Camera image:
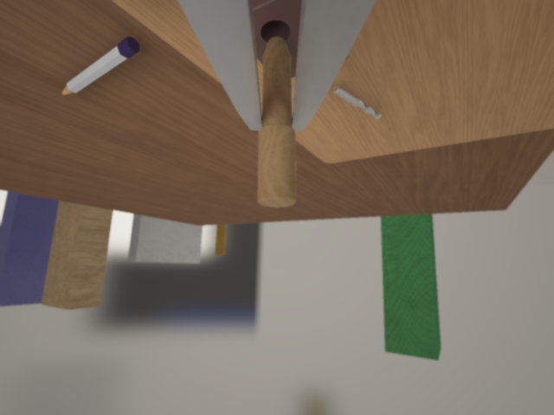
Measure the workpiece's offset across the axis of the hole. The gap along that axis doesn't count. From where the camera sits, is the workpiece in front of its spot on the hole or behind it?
behind
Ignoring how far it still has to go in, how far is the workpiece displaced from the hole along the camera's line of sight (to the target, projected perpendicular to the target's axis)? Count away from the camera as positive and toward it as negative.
+4.9 mm
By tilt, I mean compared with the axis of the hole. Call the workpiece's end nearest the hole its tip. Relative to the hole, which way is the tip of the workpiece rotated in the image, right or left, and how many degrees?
Right, 2 degrees
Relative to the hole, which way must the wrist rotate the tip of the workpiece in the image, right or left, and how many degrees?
Left, 2 degrees
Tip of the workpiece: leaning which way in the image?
Right
